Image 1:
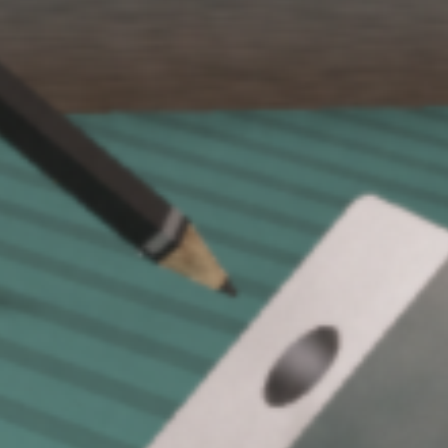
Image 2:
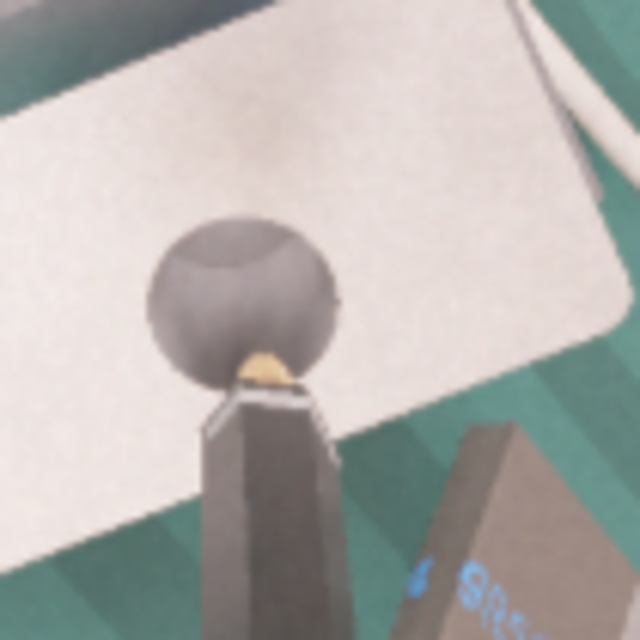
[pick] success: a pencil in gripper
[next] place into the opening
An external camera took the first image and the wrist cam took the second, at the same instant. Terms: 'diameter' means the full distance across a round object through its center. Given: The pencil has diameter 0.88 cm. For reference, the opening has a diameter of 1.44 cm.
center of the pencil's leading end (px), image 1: (235, 294)
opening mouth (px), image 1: (301, 366)
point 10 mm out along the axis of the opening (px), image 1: (253, 322)
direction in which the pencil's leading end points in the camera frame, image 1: [0.73, 0.60, 0.33]
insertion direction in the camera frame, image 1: [0.70, 0.63, 0.34]
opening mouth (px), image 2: (242, 306)
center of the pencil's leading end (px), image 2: (262, 353)
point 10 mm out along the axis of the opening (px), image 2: (252, 361)
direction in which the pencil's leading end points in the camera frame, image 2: [0.12, -0.22, 0.97]
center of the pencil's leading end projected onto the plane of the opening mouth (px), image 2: (248, 277)
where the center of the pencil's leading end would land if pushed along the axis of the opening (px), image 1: (302, 355)
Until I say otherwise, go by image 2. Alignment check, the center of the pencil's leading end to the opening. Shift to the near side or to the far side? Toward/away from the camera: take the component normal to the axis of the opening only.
far side
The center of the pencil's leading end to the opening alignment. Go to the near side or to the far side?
far side
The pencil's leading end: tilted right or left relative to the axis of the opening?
right
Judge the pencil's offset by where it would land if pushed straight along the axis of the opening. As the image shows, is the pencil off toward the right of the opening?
Yes
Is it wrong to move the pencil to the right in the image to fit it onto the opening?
Yes
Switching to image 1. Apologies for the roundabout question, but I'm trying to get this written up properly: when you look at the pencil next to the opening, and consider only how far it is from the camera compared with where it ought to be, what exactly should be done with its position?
Move it closer to the camera
